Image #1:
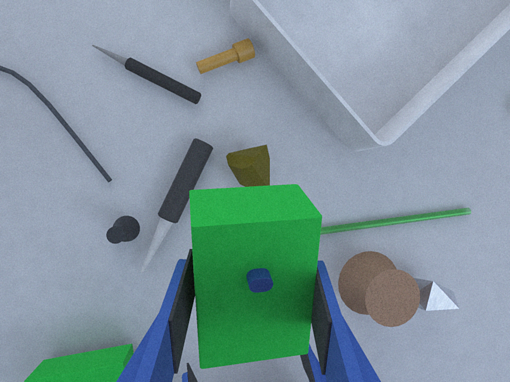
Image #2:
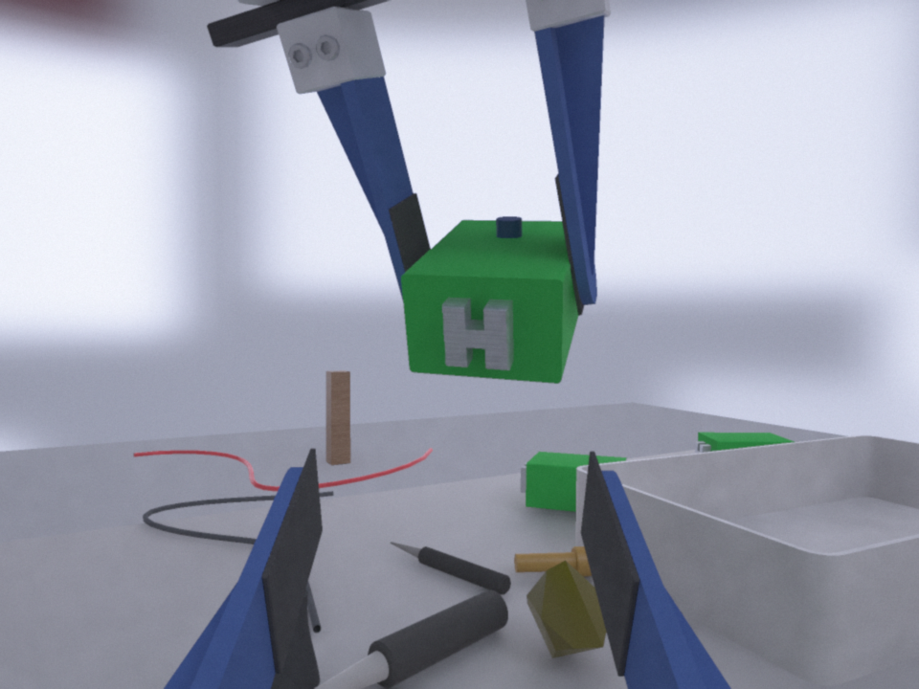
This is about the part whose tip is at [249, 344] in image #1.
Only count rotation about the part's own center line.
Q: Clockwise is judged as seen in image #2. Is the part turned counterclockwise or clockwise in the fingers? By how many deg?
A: Clockwise, 10 degrees
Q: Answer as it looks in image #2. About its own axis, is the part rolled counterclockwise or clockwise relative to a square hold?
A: Clockwise
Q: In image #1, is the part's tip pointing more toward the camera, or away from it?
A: Away
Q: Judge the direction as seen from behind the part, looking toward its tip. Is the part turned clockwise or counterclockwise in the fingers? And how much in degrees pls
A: Counterclockwise, 10 degrees
